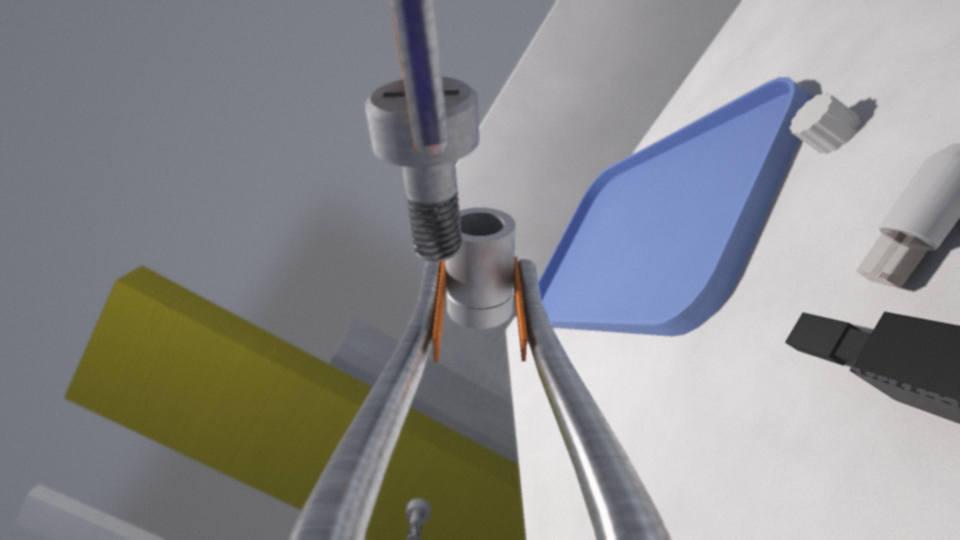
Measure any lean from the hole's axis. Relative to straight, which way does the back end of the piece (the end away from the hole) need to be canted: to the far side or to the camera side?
Far side
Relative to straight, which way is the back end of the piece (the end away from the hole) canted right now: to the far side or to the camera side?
Camera side
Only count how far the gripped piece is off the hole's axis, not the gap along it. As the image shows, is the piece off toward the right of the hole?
No
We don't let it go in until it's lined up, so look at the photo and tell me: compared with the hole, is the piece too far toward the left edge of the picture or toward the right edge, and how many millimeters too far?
Toward the left edge, 8.9 mm
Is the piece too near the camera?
Yes
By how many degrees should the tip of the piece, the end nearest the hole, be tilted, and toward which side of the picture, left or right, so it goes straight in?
3° to the left
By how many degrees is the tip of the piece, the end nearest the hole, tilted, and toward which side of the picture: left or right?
3° to the right
